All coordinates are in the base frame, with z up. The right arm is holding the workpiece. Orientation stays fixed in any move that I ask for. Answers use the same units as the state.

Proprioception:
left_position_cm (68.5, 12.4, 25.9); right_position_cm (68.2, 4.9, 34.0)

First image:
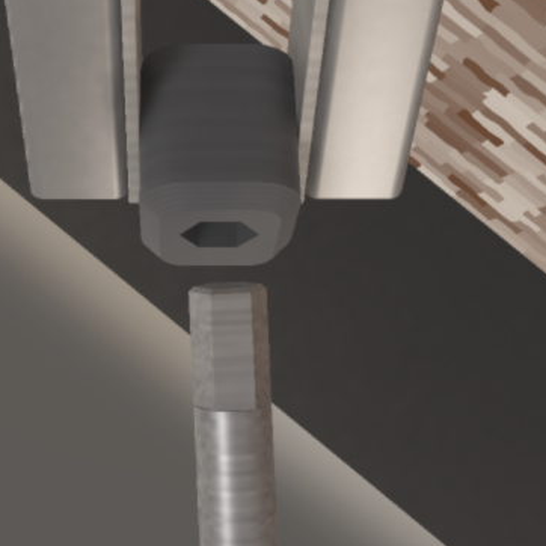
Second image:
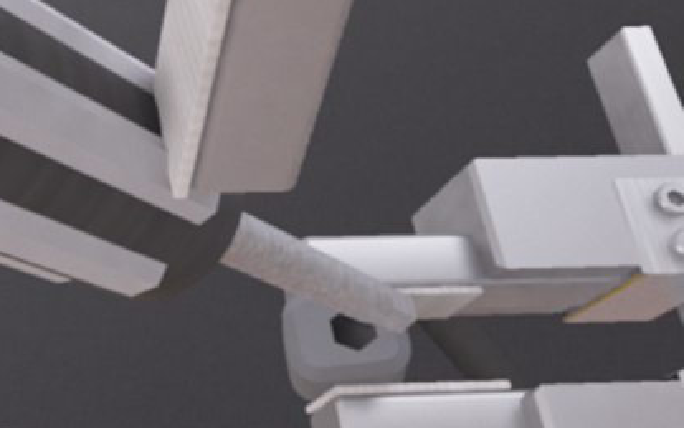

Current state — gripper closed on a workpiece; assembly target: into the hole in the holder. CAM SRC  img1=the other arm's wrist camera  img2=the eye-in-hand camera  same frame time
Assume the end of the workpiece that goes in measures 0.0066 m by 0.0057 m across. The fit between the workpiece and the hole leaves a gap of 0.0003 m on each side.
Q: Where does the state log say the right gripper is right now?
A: (68.2, 4.9, 34.0)
